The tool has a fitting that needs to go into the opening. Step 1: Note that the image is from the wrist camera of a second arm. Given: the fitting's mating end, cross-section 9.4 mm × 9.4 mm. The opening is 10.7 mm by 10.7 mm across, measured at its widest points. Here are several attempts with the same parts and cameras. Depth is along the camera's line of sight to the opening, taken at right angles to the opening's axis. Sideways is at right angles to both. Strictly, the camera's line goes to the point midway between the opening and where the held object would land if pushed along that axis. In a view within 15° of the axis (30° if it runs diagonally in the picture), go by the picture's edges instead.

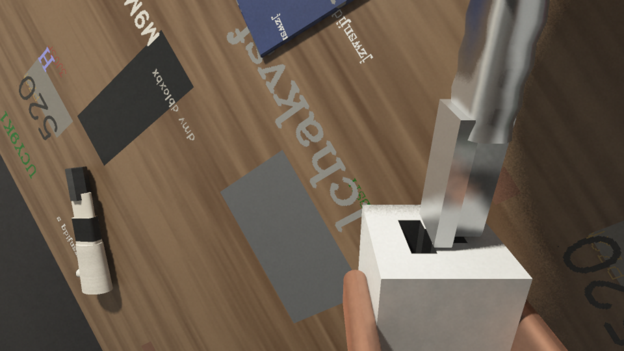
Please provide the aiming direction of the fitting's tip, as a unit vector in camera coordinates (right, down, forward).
[0.00, 0.88, 0.48]
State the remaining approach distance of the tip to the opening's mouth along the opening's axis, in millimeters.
1 mm

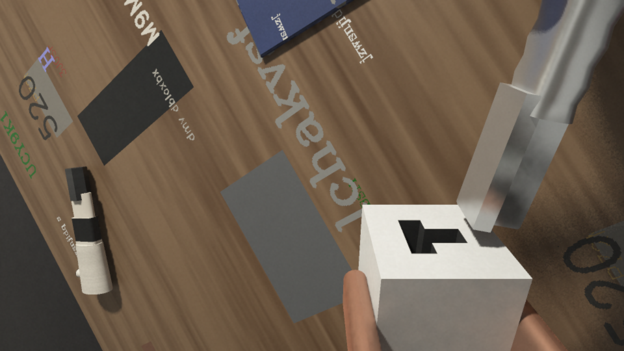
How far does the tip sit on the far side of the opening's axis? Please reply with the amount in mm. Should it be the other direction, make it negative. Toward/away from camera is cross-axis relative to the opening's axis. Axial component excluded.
+4
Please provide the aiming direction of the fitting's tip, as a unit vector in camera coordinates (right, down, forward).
[-0.16, 0.90, 0.40]
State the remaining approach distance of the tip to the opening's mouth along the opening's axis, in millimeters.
3 mm

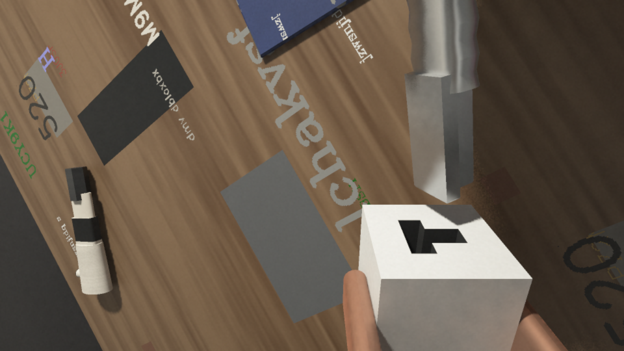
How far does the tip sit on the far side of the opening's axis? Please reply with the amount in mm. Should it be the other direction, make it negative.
+10
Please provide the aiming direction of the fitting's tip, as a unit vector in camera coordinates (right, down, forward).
[0.19, 0.90, 0.39]
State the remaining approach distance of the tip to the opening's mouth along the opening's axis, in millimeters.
6 mm

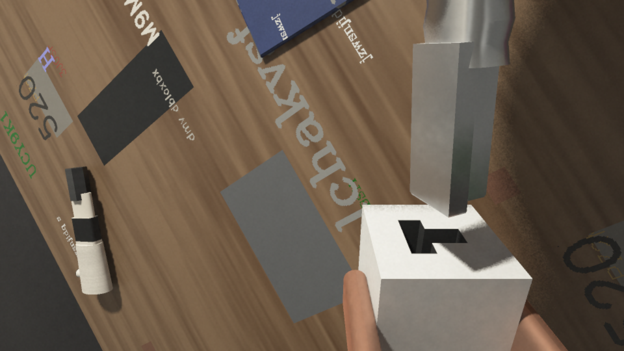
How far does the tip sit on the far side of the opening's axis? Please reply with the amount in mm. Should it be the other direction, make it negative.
-6
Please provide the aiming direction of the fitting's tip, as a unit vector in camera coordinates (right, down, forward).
[0.07, 0.94, 0.34]
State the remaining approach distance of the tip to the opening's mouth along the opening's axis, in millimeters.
11 mm

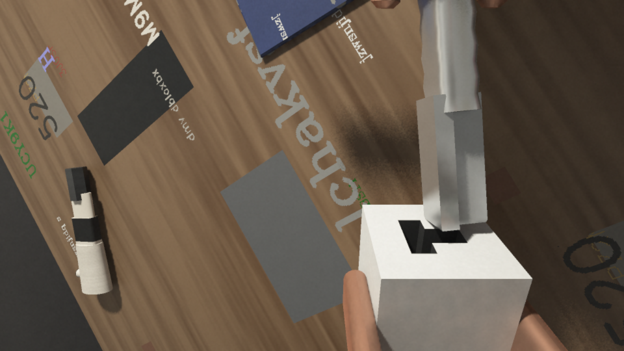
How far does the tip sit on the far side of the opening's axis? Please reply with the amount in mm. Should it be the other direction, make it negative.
+3
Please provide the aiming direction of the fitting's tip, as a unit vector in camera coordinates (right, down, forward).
[0.10, 0.99, 0.10]
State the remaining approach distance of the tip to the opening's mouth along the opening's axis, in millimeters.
2 mm

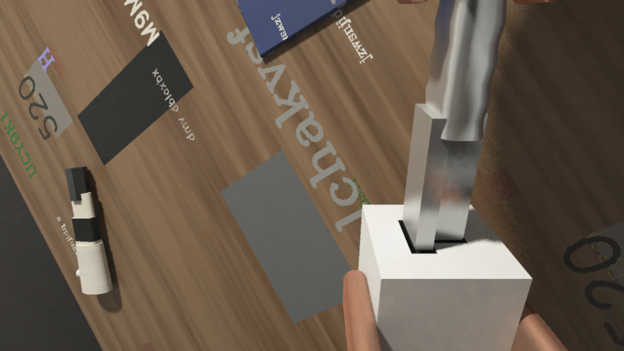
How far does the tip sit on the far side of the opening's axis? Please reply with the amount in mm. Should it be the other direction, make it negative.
0
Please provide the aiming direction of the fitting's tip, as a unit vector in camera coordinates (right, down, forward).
[0.00, 0.92, 0.40]
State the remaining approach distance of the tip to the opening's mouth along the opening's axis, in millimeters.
0 mm

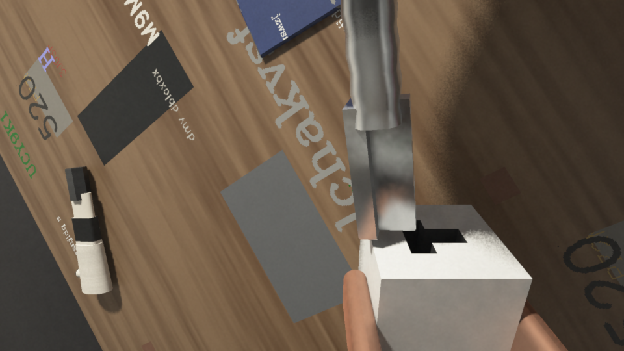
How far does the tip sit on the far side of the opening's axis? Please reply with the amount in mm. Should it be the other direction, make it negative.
-3
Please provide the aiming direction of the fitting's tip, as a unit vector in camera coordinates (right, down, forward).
[0.16, 0.90, 0.40]
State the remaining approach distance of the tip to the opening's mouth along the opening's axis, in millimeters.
2 mm

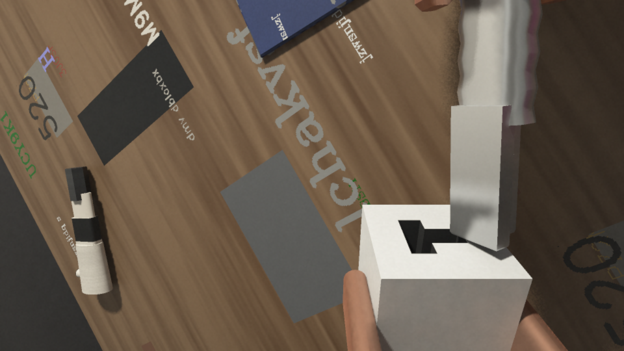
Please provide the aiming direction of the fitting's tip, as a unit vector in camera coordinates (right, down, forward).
[0.07, 0.97, 0.21]
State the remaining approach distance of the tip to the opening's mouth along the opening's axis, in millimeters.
1 mm
